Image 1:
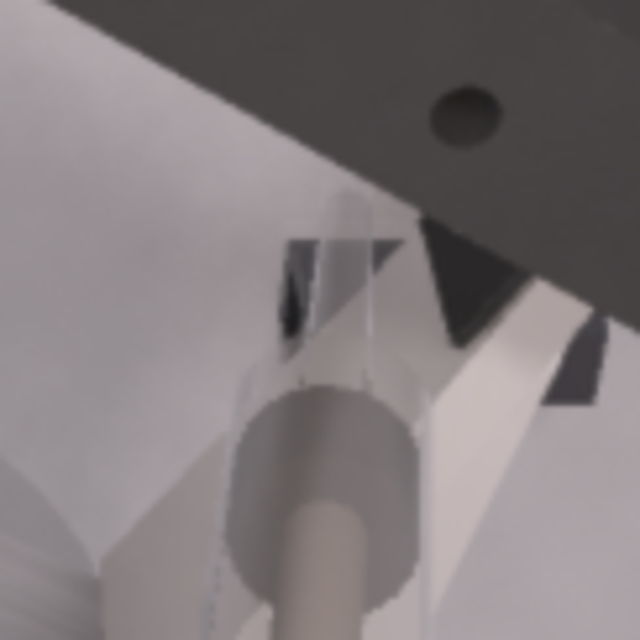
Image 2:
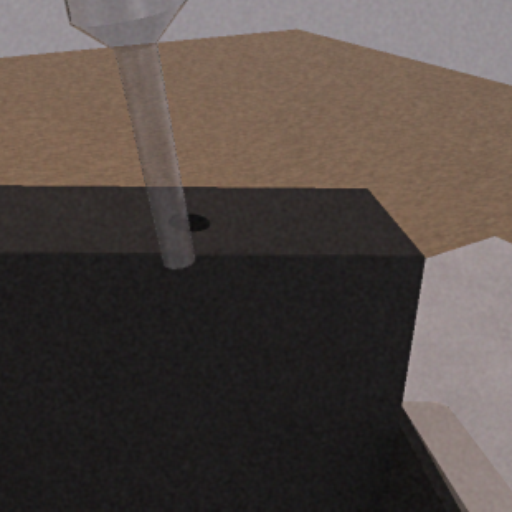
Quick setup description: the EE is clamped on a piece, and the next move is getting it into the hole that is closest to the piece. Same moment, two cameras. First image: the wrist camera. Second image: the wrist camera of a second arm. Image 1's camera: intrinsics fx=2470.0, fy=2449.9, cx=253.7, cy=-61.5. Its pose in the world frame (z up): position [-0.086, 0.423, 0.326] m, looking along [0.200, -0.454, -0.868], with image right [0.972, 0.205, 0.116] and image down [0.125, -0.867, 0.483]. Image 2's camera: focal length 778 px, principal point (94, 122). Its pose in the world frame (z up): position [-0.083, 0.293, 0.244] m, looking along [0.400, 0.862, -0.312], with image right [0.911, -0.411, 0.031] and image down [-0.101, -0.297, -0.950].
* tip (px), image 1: (347, 213)
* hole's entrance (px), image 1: (465, 117)
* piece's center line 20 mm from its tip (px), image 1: (334, 390)
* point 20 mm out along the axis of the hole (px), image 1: (534, 332)
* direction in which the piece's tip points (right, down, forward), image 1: [0.07, -0.34, 0.94]
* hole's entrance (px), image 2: (189, 222)
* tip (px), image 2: (179, 260)
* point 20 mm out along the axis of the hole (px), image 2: (199, 24)
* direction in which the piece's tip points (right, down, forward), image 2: [0.21, 0.93, 0.29]
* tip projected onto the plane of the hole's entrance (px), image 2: (179, 264)
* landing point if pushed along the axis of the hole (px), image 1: (346, 209)

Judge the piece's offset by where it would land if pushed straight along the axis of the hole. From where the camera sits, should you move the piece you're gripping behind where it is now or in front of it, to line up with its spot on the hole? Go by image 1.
In front

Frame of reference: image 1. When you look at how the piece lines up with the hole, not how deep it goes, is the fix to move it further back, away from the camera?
No

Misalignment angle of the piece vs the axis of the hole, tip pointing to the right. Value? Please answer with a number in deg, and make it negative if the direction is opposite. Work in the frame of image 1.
+7

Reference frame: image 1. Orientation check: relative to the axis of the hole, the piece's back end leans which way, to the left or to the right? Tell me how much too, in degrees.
7° left

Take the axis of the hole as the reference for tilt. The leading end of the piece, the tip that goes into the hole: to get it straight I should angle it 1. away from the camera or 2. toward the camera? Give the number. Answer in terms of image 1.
2

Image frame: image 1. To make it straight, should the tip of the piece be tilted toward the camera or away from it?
The tip should be tilted 11° toward the camera.

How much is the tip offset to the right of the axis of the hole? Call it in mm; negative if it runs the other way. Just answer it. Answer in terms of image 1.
-8

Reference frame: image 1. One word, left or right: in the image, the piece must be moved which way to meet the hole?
right
